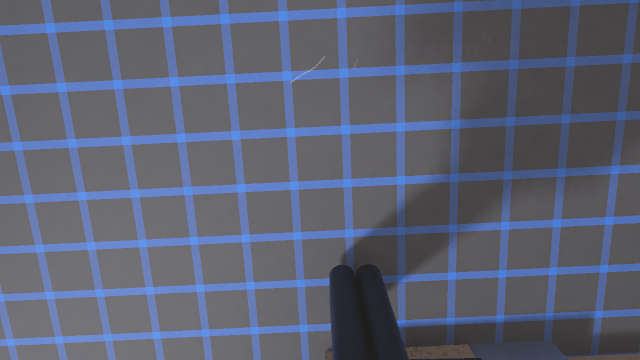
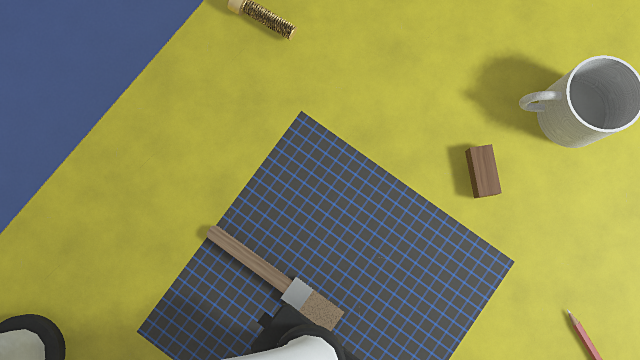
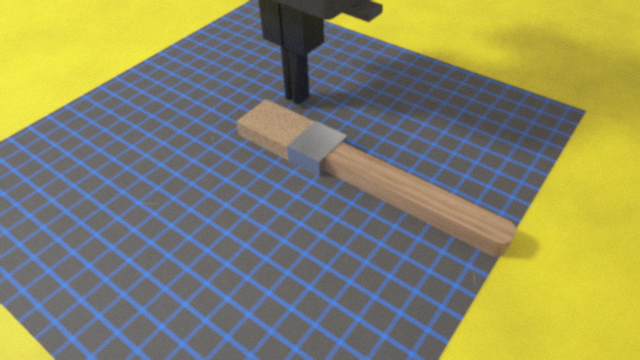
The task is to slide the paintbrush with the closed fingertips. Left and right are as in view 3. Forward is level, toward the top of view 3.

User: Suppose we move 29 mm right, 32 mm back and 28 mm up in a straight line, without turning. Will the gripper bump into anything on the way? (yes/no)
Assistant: no
